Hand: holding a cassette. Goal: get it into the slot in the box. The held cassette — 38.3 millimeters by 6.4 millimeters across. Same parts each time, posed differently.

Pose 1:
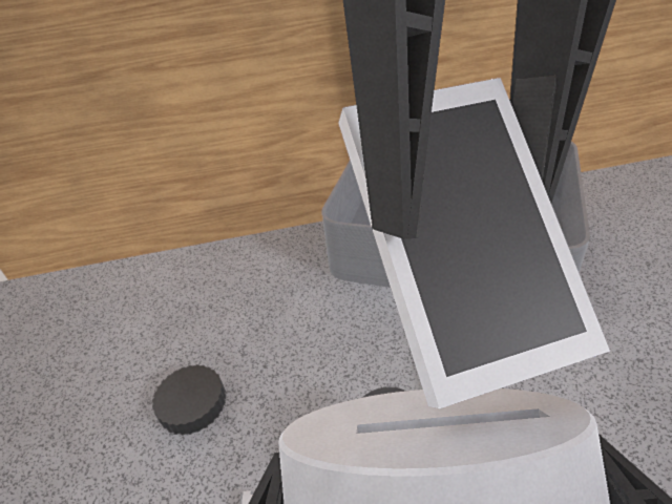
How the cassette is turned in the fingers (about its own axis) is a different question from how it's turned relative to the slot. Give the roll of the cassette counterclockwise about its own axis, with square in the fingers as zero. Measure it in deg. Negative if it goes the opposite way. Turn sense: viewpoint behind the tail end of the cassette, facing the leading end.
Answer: -20

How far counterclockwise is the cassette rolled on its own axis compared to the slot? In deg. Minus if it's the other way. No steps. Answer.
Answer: +14

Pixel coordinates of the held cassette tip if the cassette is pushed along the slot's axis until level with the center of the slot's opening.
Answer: (525, 419)

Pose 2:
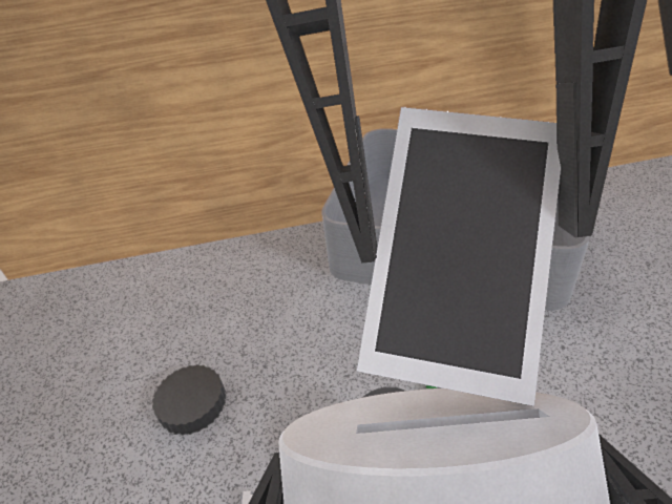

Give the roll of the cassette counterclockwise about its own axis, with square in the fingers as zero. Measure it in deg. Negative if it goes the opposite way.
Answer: +1

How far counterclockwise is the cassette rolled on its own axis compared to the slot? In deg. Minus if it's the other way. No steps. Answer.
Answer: -3

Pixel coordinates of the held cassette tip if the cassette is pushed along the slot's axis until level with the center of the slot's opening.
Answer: (445, 413)

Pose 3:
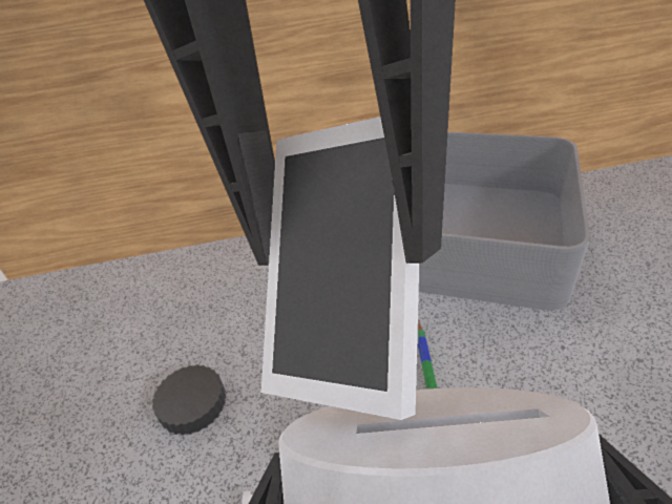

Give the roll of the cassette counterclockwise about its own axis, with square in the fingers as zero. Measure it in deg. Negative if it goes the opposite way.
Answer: 0

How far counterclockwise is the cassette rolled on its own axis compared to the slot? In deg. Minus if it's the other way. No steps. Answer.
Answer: -30

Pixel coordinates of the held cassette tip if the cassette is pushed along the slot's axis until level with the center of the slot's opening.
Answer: (334, 424)

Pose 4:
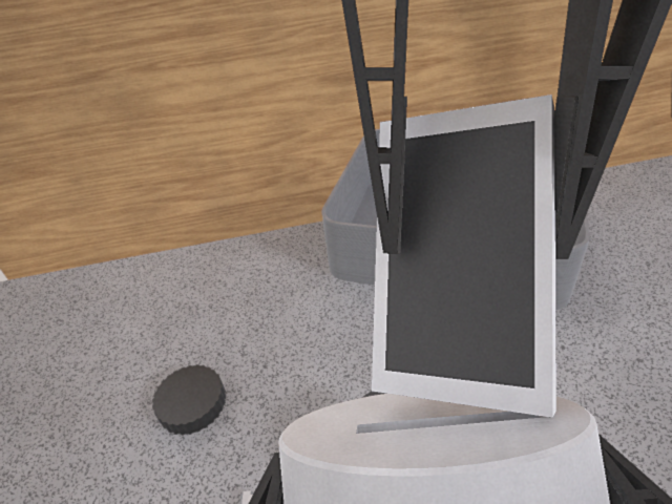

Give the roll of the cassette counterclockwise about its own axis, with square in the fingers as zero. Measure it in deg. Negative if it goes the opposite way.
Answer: -25

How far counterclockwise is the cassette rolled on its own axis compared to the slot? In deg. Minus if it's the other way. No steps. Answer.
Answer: -25

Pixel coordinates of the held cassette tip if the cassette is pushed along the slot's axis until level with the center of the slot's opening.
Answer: (459, 416)

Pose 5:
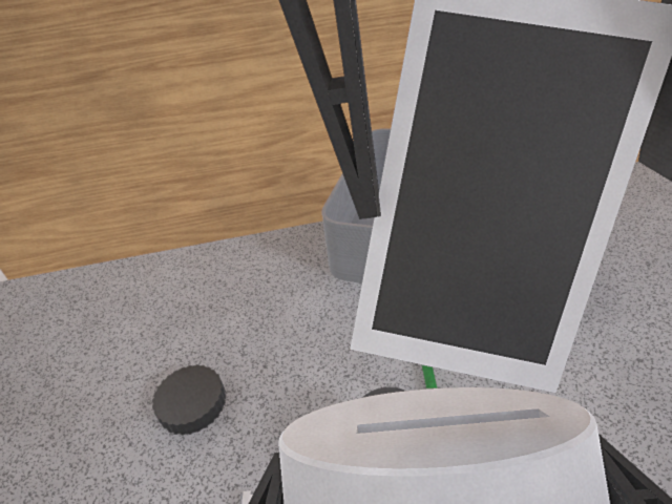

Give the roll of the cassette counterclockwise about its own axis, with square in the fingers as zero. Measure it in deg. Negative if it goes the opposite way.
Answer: -3

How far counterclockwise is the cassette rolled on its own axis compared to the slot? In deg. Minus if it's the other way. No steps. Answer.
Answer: -3

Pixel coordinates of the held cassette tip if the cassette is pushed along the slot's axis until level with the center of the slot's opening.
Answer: (458, 433)

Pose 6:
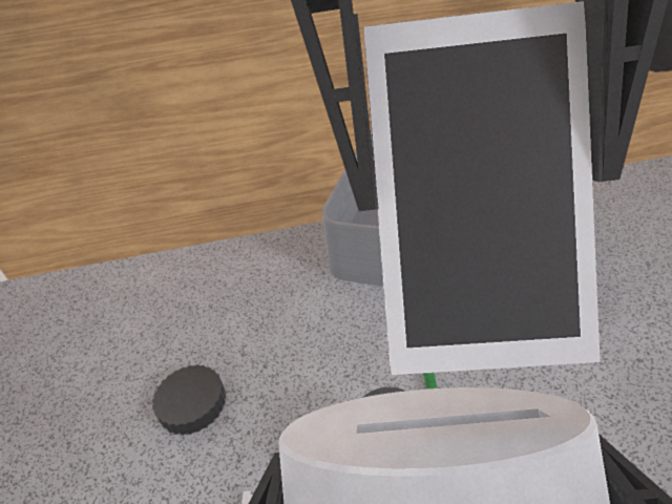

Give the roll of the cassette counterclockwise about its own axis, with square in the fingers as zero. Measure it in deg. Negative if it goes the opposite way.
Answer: 0

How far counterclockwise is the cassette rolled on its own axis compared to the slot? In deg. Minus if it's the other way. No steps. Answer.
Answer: 0

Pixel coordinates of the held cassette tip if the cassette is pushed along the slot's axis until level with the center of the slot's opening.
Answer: (498, 428)

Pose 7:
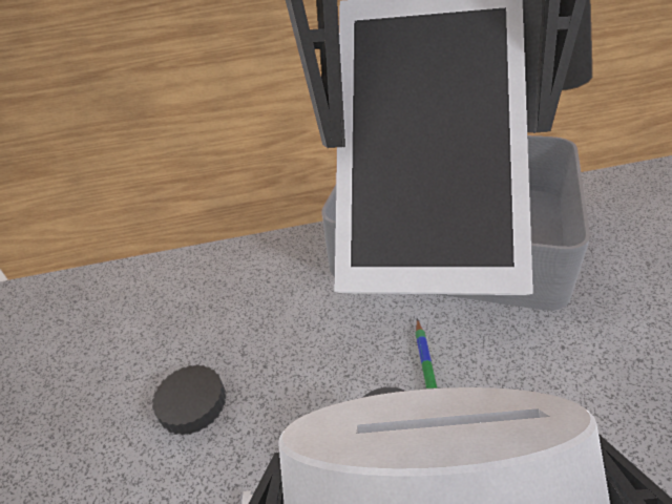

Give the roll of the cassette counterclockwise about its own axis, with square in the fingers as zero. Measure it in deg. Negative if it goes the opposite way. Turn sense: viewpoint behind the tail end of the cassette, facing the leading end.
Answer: -14

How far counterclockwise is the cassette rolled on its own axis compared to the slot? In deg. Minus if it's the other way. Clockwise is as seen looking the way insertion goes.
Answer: -4

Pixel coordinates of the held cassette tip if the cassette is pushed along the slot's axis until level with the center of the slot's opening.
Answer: (447, 429)

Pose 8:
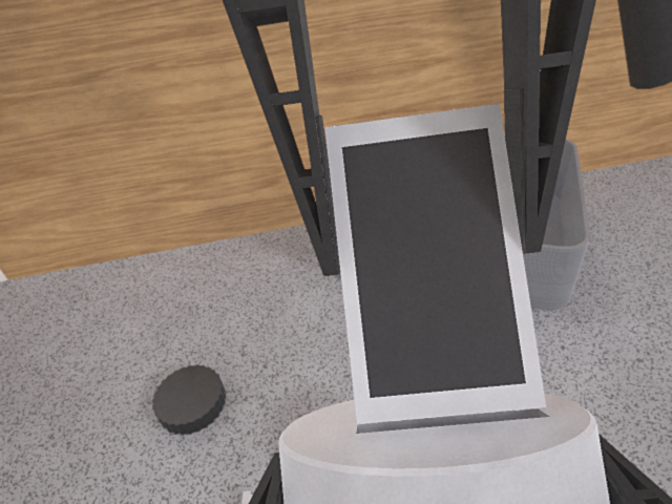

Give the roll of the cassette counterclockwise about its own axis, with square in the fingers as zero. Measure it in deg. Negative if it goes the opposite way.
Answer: 0

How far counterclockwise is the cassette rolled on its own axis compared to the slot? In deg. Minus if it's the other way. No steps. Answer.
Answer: 0

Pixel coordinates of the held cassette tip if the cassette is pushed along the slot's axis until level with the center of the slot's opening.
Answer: (449, 420)
